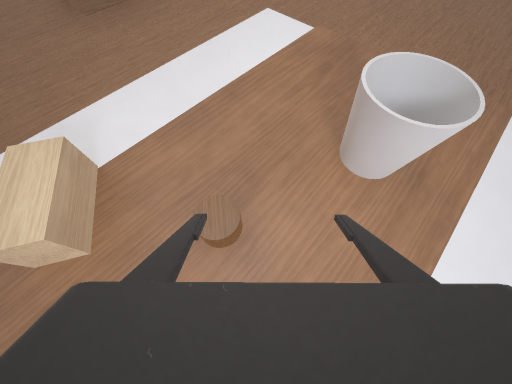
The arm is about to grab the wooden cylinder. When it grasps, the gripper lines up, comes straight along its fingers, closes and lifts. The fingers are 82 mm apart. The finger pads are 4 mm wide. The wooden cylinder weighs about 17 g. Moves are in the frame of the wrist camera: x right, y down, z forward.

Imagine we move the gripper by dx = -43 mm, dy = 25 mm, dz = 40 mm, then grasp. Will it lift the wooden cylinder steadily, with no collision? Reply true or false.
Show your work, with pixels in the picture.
Open fingertips: (166, 240) and (265, 240)
Their height above the table: 6 mm
Way in: clear.
The fingers overlap it by 8 mm from their tips.
They meet a corner or a slope.
That's too steep for friction to hold.
Answer: false

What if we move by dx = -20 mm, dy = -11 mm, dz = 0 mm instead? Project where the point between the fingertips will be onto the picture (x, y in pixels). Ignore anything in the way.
(239, 199)
